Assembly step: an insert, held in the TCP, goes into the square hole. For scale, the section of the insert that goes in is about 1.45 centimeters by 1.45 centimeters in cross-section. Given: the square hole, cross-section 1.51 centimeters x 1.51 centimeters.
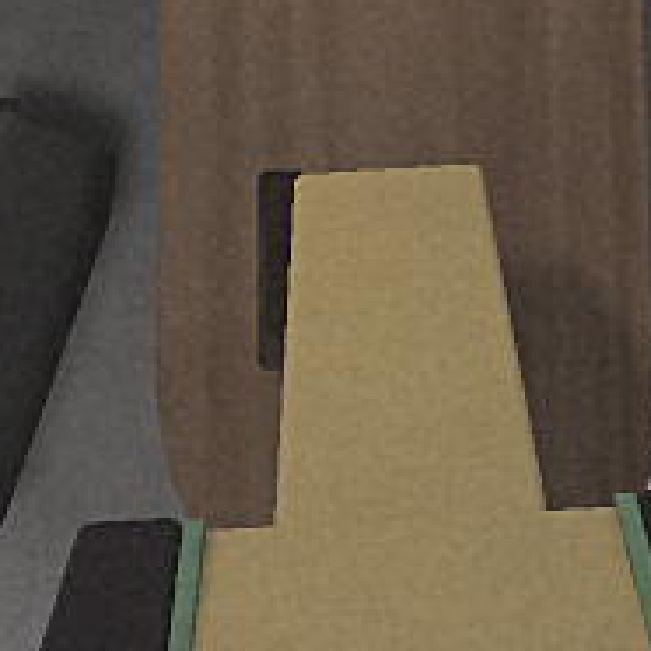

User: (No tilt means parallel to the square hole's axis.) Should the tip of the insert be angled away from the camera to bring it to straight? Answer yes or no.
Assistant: yes
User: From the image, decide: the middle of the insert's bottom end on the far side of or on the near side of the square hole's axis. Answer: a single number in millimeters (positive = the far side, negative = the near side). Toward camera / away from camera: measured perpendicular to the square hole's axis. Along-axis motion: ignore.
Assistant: -3.4
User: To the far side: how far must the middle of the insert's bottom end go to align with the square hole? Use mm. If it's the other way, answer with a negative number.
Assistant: 3.4
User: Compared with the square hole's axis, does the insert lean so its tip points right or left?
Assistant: Left
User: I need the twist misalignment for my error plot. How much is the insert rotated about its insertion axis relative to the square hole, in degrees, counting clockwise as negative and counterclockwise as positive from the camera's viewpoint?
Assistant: 3°
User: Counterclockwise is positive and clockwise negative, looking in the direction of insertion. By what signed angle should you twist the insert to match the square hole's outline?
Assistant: -3°
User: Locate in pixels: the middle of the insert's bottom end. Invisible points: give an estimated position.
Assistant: [394, 265]
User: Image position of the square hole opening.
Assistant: [349, 271]
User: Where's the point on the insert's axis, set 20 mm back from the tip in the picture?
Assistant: [403, 403]
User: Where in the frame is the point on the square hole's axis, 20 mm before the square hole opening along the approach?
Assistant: [335, 359]
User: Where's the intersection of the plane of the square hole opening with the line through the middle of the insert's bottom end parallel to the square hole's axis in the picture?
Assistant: [397, 233]
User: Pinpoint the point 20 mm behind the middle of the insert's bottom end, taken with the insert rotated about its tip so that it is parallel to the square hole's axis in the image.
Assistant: [386, 358]
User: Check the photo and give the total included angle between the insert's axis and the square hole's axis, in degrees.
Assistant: 9
